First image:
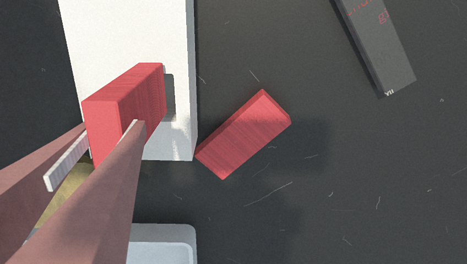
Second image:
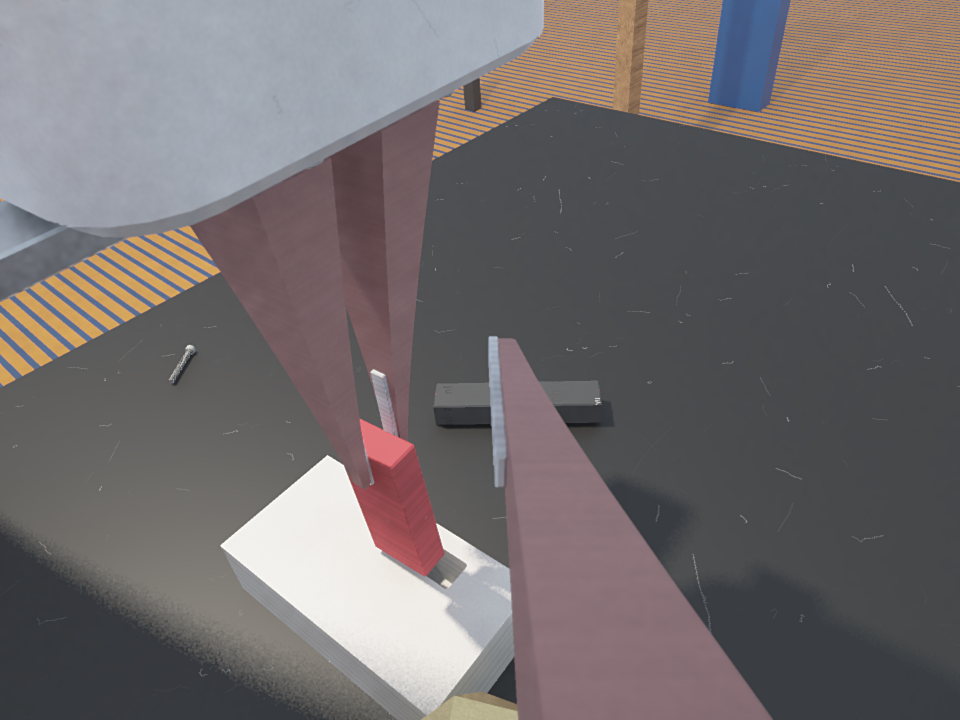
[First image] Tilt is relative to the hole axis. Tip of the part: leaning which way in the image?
Right
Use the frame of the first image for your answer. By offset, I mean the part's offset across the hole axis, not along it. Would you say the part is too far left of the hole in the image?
Yes
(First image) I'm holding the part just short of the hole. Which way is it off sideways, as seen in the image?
Left.
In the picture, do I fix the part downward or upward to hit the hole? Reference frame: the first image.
Fix it downward in the picture.
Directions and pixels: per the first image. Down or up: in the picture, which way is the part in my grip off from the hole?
up
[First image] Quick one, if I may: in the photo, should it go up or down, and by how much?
Down, 6.1 mm
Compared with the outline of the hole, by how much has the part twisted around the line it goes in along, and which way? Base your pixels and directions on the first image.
Anticlockwise, 2°.
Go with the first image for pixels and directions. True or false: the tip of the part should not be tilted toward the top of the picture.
False
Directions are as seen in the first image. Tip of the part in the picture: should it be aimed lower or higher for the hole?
higher
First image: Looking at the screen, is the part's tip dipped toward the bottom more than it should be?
Yes
